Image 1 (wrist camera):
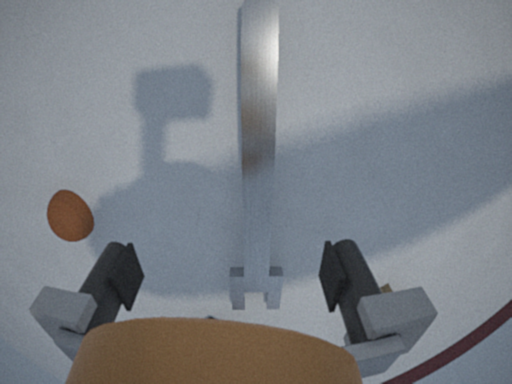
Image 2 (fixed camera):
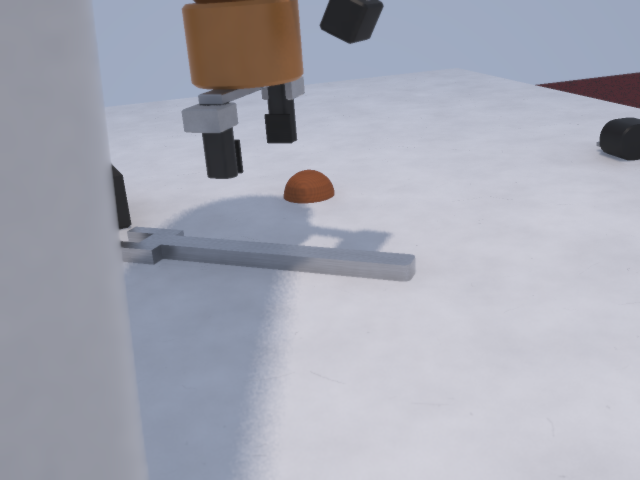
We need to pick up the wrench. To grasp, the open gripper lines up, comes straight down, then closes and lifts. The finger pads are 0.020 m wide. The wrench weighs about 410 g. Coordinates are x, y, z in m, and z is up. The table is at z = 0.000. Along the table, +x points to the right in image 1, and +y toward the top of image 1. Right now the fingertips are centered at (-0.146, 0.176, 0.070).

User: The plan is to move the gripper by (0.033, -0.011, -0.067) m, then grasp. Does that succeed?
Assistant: Yes.
